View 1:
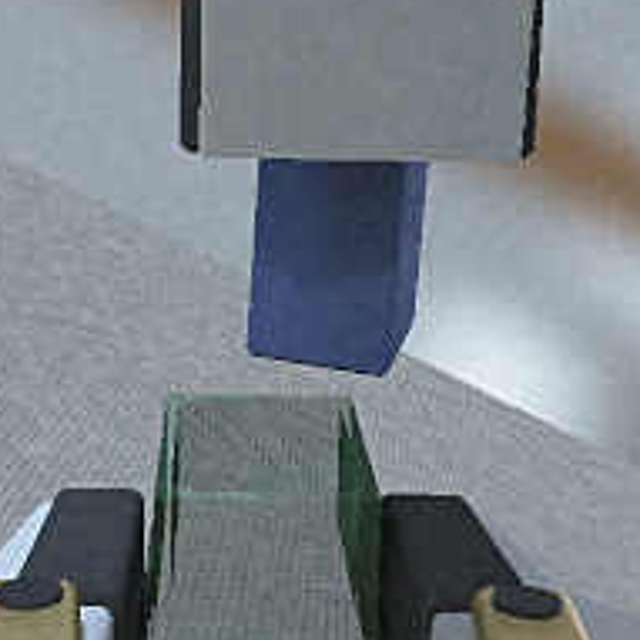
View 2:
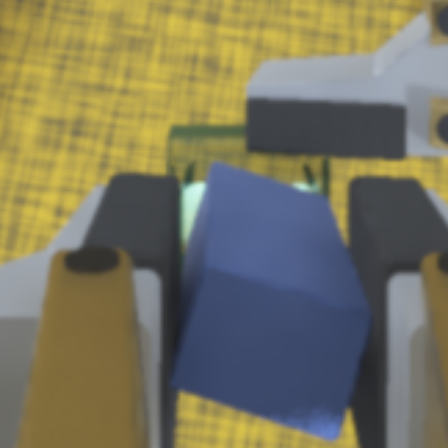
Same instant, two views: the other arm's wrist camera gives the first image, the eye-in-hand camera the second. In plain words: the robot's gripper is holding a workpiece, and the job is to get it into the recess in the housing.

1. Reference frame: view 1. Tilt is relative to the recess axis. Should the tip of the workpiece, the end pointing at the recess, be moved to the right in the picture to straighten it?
Yes

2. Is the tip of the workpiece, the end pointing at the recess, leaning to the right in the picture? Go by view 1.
No

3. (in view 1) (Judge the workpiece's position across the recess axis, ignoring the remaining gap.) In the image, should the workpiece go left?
Yes

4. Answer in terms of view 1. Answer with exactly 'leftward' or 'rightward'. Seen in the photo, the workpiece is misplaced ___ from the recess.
rightward

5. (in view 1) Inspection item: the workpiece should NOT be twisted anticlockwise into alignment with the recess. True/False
False

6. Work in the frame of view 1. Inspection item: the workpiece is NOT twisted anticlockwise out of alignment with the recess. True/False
True

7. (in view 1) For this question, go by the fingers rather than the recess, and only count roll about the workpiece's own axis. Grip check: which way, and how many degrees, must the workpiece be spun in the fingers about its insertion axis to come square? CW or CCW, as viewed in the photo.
CCW 17°

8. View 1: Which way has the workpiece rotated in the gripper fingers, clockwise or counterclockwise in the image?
Clockwise

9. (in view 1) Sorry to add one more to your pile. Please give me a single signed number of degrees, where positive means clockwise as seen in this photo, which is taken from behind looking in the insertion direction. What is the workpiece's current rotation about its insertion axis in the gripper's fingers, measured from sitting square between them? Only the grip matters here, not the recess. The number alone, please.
17
